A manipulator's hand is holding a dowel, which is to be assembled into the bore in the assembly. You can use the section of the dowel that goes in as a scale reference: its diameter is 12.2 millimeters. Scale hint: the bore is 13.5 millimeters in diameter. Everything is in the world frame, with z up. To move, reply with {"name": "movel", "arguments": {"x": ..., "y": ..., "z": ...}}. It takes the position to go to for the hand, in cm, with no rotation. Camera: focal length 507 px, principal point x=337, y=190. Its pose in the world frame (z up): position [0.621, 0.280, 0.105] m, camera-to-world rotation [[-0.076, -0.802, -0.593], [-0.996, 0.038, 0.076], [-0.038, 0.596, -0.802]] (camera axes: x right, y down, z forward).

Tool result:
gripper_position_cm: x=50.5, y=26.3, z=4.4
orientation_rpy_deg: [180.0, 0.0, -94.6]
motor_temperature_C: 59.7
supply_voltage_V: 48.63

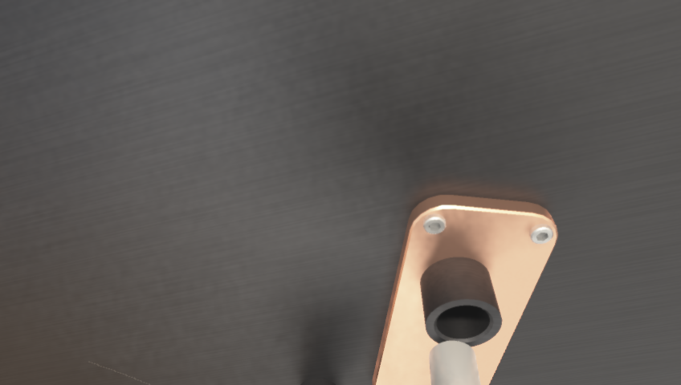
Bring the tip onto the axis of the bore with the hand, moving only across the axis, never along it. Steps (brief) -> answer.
Now at x=50.5, y=26.3, z=4.4
Move by x=1.1, y=-0.2, z=0.0
x: 50.5 + 1.1 = 51.6
y: 26.3 - 0.2 = 26.1
z: 4.4 + 0.0 = 4.4
Answer: {"name": "movel", "arguments": {"x": 51.6, "y": 26.1, "z": 4.4}}

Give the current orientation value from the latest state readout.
[180.0, 0.0, -94.6]
